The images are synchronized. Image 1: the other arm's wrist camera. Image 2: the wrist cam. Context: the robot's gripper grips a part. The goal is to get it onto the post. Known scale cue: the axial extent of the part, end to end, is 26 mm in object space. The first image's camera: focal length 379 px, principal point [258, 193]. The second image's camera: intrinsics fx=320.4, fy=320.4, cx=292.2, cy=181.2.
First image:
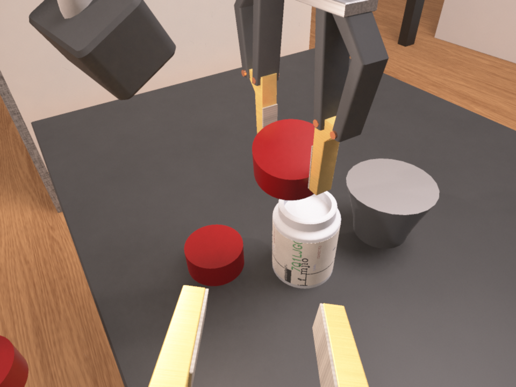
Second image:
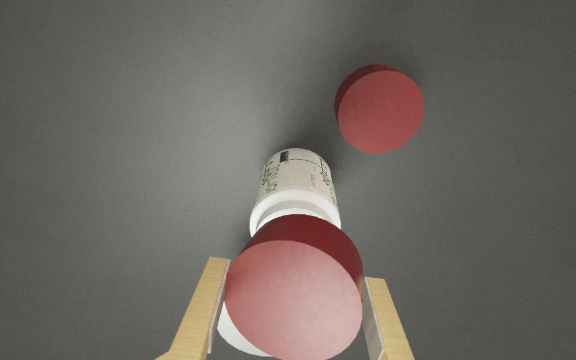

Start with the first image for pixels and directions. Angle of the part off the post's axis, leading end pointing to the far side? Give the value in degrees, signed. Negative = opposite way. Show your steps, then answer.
Leading end at [290, 170]
20 mm back along its center line: [291, 152]
If it were straight, that would be at [291, 147]
The difference has a component of 4.5 px to the near side
At about 0.79 px/mm, that's 4.5 / 0.79 = 5.7 mm
Its rear end leans asin(5.7 / 20) = 17° that way, so its leading end points to the far side
Answer: 17

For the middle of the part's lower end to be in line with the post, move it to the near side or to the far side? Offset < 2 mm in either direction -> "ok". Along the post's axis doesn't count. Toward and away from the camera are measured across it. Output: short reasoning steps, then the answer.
The first image: leading end at [290, 170], post at [307, 202]
The second image: leading end at [302, 269], post at [294, 243]
Let g be the gap along the axis, d the offset away from the first image's camera, and s the offset to the right in the first image
s ≈ -15.3 mm
In the first image it looks 23.0 mm out along the axis: 0.75 g + 0.66 d + 0.02 s = 23.0
In the second image it looks 3.6 mm across the axis (right is positive): 0.69 d - 0.72 s = 3.6
Solving: g = 40.5 mm, d = -10.7 mm
Answer: far side
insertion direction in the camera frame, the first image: [0.02, 0.77, 0.64]
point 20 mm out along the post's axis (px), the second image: [294, 267]
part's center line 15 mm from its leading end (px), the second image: [295, 288]
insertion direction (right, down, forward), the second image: [0.02, -0.48, 0.88]
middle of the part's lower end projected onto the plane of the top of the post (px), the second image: [301, 217]
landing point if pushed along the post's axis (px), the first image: [288, 210]
